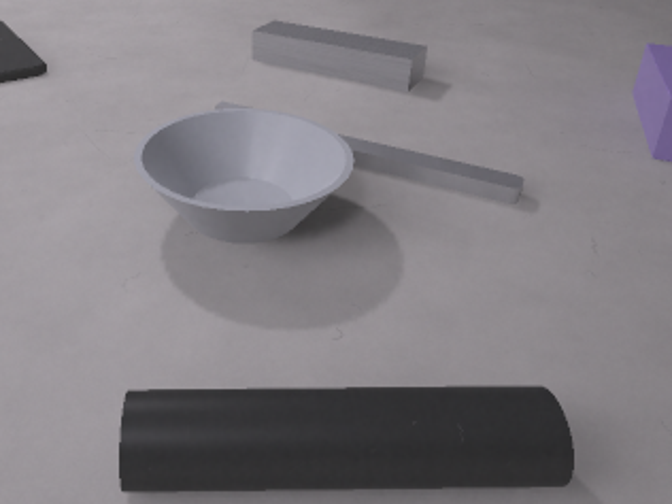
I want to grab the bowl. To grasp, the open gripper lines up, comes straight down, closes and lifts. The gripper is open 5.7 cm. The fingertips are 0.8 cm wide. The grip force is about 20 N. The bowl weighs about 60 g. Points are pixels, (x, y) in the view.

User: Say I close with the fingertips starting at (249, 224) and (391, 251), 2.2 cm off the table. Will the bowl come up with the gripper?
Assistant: No.
